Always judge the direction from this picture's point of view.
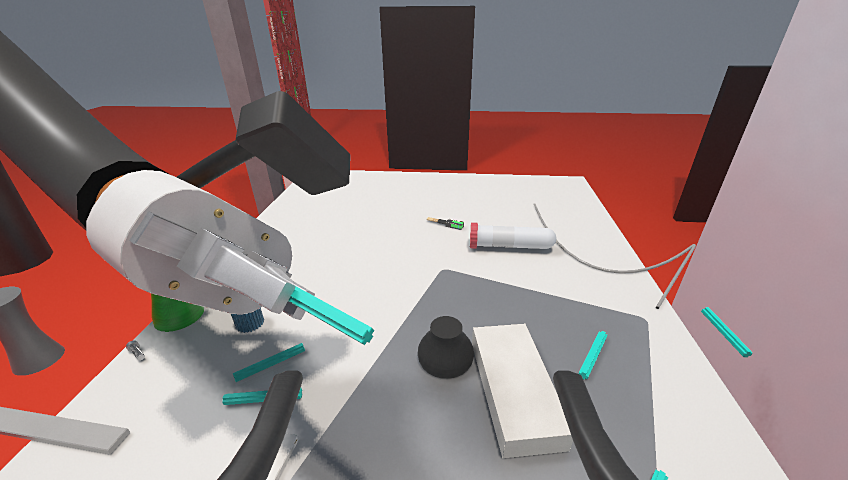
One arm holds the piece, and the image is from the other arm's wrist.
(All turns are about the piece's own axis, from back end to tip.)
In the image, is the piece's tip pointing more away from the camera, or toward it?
Toward
